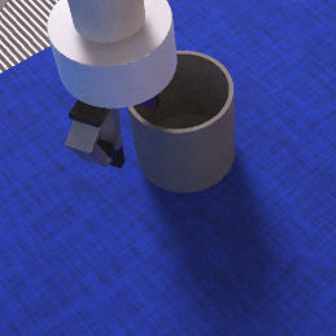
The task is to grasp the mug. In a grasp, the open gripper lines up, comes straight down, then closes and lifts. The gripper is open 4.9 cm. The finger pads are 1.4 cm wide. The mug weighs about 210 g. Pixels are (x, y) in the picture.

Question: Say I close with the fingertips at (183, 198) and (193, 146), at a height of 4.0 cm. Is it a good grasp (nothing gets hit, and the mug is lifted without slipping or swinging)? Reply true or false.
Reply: true
